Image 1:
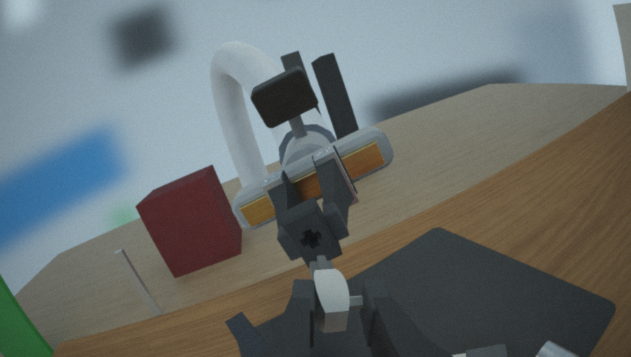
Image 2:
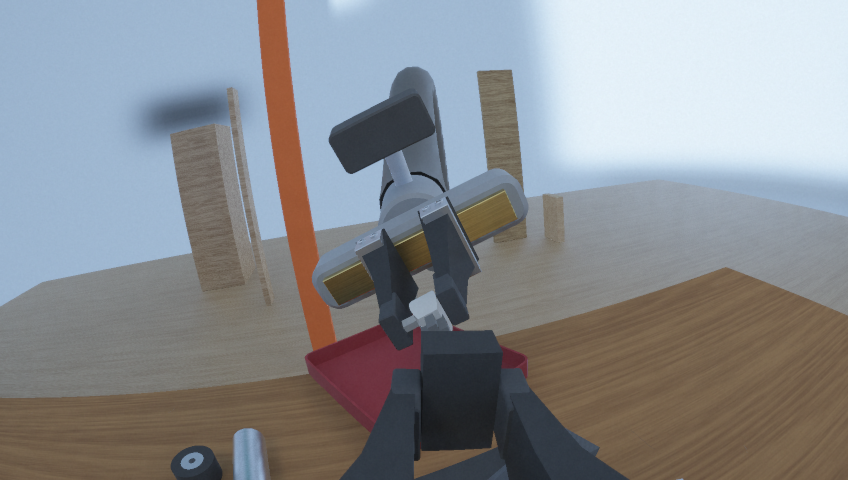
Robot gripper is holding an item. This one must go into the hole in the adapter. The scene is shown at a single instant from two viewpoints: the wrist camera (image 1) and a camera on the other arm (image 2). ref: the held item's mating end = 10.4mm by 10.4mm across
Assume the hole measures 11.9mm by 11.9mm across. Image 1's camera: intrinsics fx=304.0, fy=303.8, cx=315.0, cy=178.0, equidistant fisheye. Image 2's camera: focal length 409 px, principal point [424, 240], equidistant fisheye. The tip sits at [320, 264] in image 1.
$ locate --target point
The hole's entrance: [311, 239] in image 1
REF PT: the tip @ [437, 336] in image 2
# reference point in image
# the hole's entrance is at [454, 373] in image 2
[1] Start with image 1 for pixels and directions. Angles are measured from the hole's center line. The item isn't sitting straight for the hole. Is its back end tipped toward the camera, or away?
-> Away

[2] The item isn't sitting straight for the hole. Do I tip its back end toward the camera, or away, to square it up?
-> Toward

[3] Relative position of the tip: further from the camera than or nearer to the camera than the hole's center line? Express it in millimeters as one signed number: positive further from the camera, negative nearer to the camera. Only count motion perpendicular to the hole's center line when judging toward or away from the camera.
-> -1.2

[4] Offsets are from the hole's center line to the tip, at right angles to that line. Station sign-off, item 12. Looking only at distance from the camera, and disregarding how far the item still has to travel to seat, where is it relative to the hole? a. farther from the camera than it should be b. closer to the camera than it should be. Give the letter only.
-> b

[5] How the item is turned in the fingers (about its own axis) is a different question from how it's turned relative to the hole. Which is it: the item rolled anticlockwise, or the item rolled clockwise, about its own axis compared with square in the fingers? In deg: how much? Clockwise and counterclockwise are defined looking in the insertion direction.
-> clockwise, 0.4°

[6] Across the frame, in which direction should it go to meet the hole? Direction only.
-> left

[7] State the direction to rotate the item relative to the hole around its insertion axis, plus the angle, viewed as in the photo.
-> counterclockwise, 28.5°

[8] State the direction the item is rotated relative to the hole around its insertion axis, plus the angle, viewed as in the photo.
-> clockwise, 28.5°

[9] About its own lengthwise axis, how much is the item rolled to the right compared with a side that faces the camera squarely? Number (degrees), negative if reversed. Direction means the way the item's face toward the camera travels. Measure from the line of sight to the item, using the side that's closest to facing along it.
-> 14.1

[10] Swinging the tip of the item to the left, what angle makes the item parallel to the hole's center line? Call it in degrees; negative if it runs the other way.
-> -3.8

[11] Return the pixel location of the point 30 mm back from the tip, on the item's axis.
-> [332, 308]

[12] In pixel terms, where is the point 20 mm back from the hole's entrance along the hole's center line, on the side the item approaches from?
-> [313, 259]

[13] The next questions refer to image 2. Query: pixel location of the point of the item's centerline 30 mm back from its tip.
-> [429, 311]

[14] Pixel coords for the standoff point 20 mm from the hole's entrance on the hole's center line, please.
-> [448, 345]

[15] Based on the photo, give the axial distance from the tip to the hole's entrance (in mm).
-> 26.8 mm

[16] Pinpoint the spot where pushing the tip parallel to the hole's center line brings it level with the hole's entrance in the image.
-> [444, 373]

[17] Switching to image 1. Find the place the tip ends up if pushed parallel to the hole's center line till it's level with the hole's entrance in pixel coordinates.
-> [316, 236]
